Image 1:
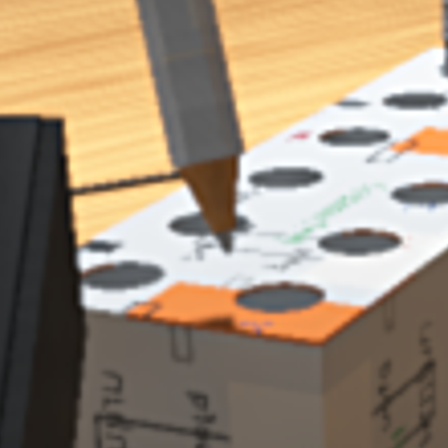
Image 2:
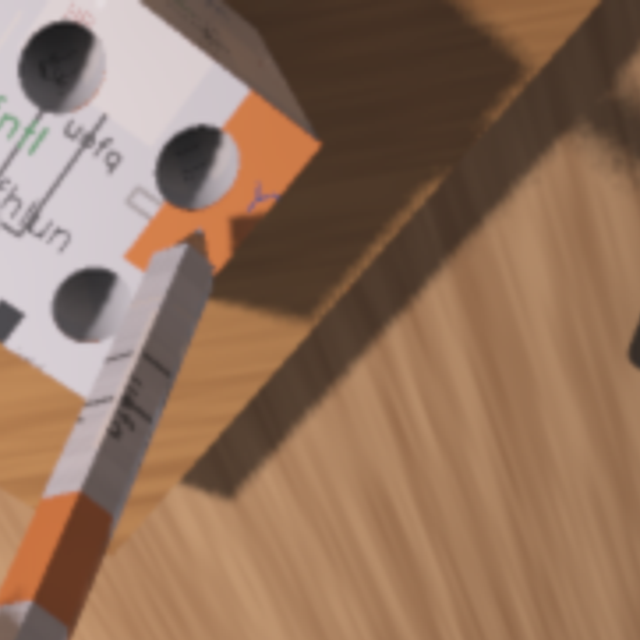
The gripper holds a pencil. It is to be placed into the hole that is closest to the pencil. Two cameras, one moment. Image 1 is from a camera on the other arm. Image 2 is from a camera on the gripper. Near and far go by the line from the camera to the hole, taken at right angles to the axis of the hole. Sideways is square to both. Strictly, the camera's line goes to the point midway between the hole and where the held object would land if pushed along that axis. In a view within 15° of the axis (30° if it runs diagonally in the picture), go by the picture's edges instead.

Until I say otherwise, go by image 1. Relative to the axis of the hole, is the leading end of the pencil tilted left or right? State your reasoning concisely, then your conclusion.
Leading end at (228, 254)
30 mm back along its center line: (179, 21)
If it were straight, that would be at (216, 21)
The difference has a component of 38.6 px left
At about 8.07 px/mm, that's 38.6 / 8.07 = 4.8 mm
Its tail end leans asin(4.8 / 30) = 9° that way, so its leading end points right
=> Right
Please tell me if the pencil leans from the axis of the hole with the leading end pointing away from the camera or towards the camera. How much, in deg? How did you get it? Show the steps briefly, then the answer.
If it were straight, the pencil would be seen about 71° from end-on
It's seen about 90° from end-on
Its tail end leans 90 - 71 = 19° away from the camera, so its leading end points towards the camera
=> 19° towards
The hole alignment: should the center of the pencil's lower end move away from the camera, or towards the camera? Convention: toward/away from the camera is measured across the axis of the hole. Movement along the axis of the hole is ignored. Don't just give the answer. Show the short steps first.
Image 1: leading end at (228, 254), hole at (279, 297)
Image 2: leading end at (200, 231), hole at (197, 168)
Let g be the gap along the axis, d the offset away from image 1's camera, and s the offset to the right in image 1
s ≈ -6.2 mm
In image 1 it looks 5.7 mm out along the axis: 0.94 g + 0.34 d = 5.7
In image 2 it looks -2.6 mm across the axis (right is positive): -0.85 d + 0.53 s = -2.6
Solving: g = 6.4 mm, d = -0.8 mm
=> Away
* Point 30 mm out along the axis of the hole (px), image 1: (269, 68)
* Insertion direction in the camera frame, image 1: [0.04, 0.94, 0.35]
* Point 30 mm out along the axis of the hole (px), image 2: (230, 255)
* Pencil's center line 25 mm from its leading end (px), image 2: (158, 328)
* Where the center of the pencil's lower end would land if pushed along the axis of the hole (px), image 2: (193, 214)
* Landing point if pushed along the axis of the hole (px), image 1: (231, 301)
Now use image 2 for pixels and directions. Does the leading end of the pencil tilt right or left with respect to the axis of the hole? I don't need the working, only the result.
Right
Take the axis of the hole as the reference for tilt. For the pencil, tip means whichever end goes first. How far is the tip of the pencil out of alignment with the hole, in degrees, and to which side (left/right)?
21 degrees, right
